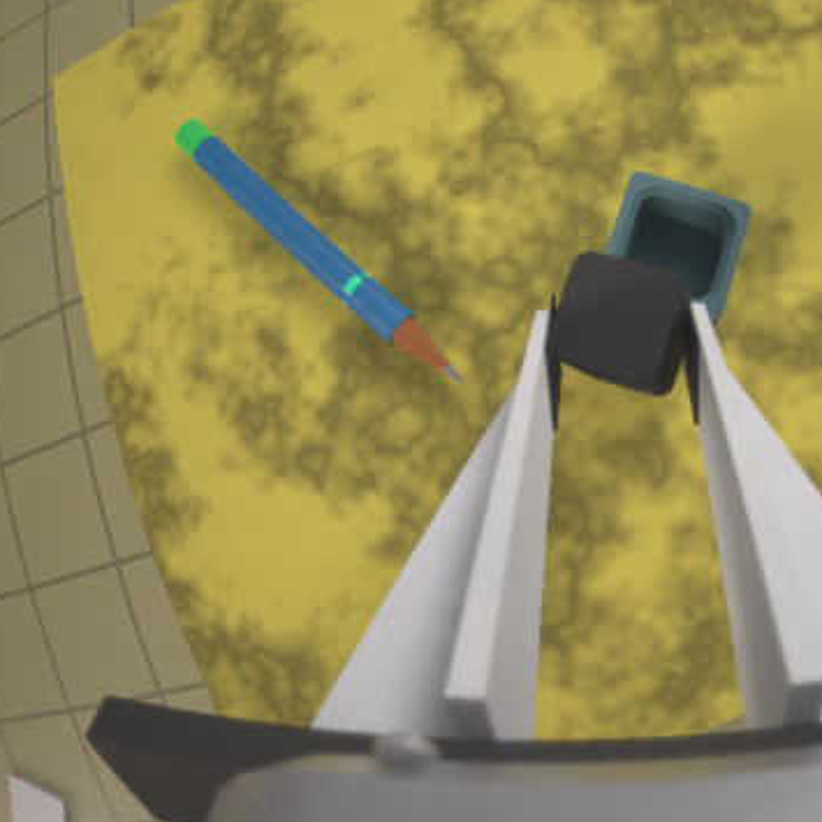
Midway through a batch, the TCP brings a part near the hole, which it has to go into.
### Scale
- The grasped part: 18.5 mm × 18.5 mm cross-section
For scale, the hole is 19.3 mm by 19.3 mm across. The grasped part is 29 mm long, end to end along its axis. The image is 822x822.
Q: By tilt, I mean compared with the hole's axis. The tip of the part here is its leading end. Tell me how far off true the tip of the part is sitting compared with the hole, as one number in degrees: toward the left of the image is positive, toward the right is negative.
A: -9°

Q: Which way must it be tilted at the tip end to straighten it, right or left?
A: left

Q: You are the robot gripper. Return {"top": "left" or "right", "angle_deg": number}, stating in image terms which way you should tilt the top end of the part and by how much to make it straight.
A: {"top": "right", "angle_deg": 9}

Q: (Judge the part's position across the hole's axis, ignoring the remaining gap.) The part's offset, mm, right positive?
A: -7.9 mm

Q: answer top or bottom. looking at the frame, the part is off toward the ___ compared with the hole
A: bottom

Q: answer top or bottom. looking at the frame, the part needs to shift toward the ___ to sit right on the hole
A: top

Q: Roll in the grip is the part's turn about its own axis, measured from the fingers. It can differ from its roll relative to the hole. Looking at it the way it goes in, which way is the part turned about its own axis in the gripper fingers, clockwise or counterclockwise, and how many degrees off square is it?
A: 20° clockwise

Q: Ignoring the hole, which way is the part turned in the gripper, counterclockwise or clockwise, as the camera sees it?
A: It's turned clockwise in the gripper.

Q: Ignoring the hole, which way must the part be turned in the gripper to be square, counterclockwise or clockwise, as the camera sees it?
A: It must be turned counterclockwise in the gripper.
